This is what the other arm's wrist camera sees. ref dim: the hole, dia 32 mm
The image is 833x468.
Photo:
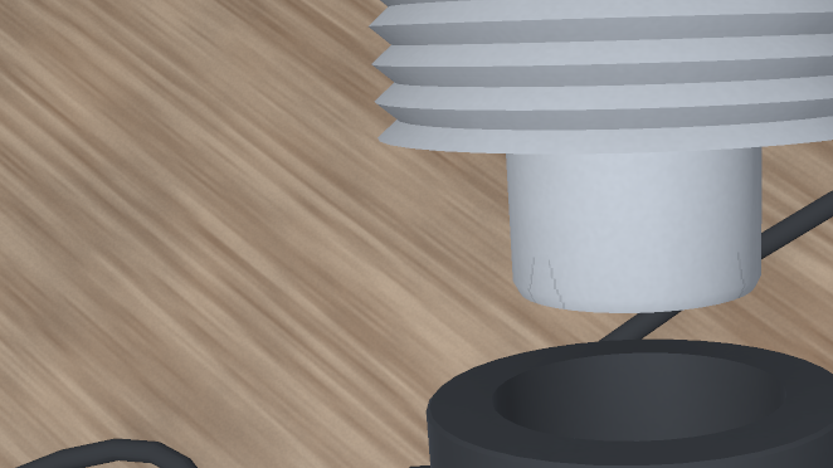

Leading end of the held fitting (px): [637, 285]
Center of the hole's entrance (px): [638, 391]
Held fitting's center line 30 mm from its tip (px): [630, 24]
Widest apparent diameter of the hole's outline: 295 px
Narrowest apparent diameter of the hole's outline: 87 px
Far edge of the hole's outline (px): [637, 353]
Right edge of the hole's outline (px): [785, 388]
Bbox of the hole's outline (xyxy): [491, 352, 786, 441]
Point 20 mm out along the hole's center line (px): [634, 208]
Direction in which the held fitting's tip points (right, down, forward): [0.03, 0.96, 0.28]
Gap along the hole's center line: 8.5 mm
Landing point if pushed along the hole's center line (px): [638, 353]
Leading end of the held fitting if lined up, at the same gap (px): [636, 316]
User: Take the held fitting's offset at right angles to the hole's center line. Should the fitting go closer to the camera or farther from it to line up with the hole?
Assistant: Closer
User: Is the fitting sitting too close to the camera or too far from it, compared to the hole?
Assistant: Too far
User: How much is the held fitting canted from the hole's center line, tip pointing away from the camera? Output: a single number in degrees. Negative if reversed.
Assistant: 0
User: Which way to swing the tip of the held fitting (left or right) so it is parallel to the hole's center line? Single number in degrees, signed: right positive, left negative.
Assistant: 0
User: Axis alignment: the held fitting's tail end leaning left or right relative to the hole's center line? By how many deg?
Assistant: 0 degrees
